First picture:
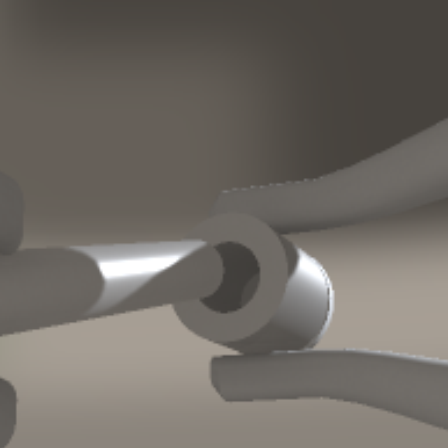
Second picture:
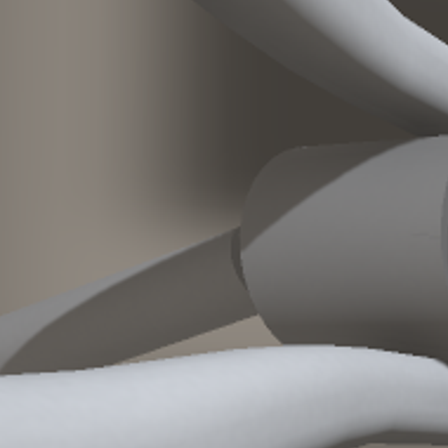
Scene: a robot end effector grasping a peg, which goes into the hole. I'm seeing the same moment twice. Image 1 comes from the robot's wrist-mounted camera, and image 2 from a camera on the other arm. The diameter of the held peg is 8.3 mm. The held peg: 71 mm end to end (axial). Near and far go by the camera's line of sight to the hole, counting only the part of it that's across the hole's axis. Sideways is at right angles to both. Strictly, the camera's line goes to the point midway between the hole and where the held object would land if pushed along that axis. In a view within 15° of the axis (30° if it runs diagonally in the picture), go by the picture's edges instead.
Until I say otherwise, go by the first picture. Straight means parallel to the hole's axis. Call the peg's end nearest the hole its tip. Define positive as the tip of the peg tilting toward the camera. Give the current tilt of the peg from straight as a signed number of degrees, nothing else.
-9
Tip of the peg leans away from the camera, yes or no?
Yes
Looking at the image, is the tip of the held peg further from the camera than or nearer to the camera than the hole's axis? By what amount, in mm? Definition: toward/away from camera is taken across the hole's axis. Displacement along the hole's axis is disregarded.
Further, 1 mm
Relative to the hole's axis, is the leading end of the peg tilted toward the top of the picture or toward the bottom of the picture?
Up
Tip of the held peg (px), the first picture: (196, 269)
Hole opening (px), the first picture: (226, 277)
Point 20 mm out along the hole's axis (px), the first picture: (167, 245)
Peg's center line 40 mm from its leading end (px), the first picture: (53, 286)
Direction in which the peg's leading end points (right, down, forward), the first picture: [0.33, -0.23, 0.91]
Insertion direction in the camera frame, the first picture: [0.36, 0.03, 0.93]
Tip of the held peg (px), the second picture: (264, 265)
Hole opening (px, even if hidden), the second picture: (322, 256)
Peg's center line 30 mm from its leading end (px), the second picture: (35, 347)
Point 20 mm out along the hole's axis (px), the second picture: (156, 262)
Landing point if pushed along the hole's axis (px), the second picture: (332, 263)
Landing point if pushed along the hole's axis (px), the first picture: (218, 281)
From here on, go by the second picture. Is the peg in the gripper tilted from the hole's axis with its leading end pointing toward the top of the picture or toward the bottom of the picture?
Up
